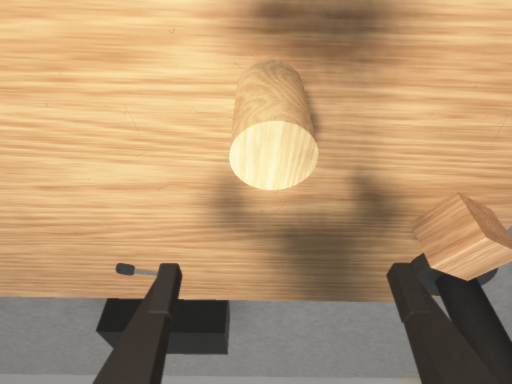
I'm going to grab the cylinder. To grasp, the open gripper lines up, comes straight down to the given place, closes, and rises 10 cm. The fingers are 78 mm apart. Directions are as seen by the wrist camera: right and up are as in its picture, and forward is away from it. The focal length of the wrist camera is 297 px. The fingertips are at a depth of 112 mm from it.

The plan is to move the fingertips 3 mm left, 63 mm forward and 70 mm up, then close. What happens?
It's held firmly, and lifts cleanly.
